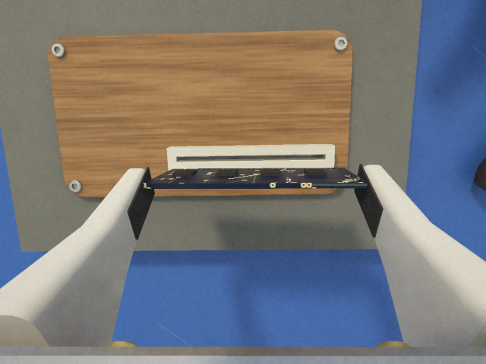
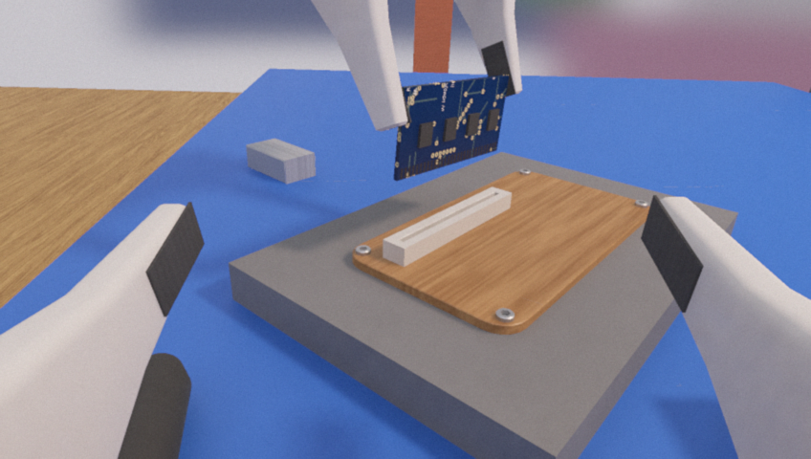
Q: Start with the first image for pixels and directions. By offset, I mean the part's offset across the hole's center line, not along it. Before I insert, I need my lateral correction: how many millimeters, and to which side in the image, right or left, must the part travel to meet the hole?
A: 2 mm, left

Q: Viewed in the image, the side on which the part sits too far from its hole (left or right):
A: Right

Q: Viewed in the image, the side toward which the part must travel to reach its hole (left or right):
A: Left

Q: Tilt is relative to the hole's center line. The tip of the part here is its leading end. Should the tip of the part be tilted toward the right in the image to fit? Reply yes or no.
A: no

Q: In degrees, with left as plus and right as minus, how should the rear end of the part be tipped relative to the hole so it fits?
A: -3°

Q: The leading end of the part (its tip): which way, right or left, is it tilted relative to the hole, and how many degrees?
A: Right, 3°

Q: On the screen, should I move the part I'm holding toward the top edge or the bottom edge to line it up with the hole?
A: top

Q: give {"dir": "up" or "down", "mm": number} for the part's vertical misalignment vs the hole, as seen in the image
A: {"dir": "down", "mm": 2}
